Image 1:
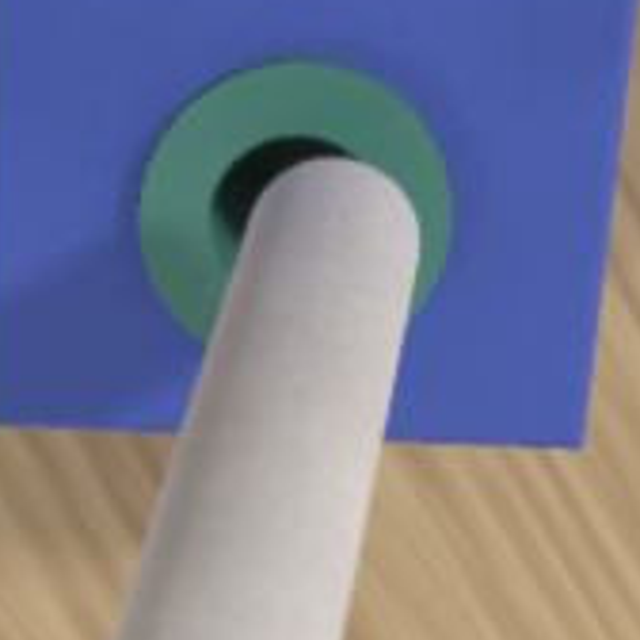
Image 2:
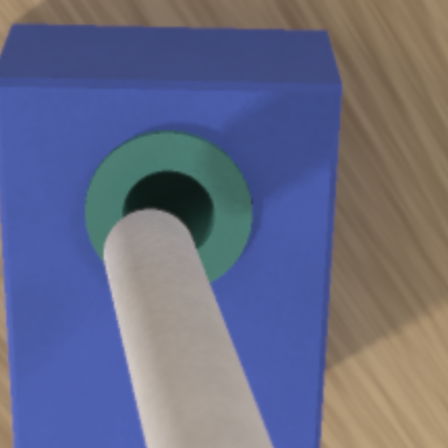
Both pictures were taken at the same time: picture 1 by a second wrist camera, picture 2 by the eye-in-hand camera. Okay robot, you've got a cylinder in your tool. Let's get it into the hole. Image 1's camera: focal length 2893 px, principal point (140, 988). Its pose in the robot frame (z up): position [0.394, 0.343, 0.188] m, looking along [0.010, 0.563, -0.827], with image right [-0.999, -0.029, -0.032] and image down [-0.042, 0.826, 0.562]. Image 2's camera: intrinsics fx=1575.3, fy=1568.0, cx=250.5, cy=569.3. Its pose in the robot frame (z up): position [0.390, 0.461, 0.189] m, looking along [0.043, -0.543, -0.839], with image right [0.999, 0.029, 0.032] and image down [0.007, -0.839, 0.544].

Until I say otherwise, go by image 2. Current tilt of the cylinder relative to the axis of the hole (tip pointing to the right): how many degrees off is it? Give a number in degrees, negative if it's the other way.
-7

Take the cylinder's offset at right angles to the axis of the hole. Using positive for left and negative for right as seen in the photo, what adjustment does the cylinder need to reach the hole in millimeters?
-1.9 mm

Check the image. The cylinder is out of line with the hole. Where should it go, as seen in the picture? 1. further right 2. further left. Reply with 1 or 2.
1

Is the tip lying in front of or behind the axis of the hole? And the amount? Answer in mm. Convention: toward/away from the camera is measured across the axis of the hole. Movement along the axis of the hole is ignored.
1.6 mm behind

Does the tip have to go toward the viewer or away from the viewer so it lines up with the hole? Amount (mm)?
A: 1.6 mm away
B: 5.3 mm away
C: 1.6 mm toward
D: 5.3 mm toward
C

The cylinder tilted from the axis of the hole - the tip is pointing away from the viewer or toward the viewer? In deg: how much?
3 degrees away

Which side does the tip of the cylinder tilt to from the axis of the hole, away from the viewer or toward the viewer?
away

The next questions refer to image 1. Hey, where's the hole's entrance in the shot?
(295, 221)

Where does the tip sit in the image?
(333, 242)

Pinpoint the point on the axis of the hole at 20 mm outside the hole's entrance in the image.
(299, 353)

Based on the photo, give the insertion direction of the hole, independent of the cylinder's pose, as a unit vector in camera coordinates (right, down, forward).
[0.03, -0.56, 0.83]

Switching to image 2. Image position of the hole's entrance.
(168, 215)

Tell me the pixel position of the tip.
(149, 253)

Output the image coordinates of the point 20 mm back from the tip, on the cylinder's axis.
(170, 323)

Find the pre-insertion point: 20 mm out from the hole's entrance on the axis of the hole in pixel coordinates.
(166, 287)

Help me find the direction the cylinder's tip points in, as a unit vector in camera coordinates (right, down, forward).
[-0.16, -0.50, 0.85]

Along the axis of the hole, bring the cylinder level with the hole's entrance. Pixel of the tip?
(150, 228)

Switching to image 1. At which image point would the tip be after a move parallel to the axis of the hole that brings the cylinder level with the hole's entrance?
(330, 197)
